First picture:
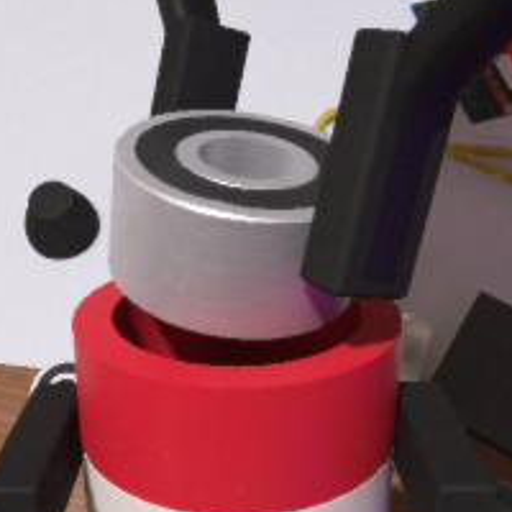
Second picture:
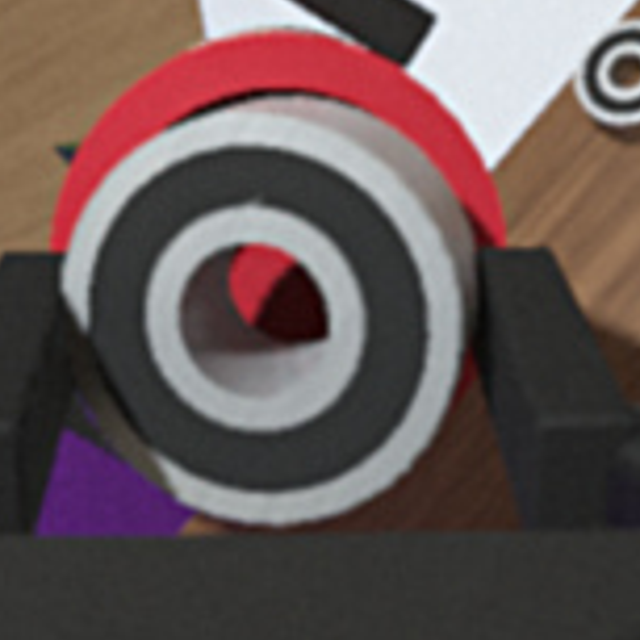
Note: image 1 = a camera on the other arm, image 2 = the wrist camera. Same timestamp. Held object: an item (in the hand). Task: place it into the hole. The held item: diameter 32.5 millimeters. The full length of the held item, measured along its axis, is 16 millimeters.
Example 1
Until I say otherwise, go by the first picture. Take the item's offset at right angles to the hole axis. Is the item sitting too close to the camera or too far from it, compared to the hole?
Too far
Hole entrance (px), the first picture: (236, 309)
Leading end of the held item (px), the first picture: (231, 265)
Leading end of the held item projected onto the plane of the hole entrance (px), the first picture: (232, 305)
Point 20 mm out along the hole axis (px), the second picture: (279, 312)
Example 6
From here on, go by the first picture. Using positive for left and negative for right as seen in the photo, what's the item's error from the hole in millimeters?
+0.6 mm
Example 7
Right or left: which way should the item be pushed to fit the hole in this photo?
It should be pushed to the right.
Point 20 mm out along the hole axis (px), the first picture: (236, 161)
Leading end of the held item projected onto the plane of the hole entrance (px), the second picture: (295, 264)
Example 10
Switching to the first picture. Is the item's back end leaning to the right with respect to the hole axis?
Yes
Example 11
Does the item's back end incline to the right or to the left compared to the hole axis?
Right
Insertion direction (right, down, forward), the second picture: [0.00, -0.03, 1.00]
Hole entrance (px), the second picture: (278, 262)
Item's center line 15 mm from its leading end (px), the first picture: (247, 161)
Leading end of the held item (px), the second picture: (296, 277)
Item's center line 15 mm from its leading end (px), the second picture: (254, 318)
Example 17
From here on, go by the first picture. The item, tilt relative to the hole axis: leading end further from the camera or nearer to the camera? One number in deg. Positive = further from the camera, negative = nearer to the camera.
11.2
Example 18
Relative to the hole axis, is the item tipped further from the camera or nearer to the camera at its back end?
Nearer
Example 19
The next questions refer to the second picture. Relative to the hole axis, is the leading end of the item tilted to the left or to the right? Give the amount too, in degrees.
Right, 13.4°
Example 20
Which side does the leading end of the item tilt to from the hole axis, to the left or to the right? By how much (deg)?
Right, 13.4°
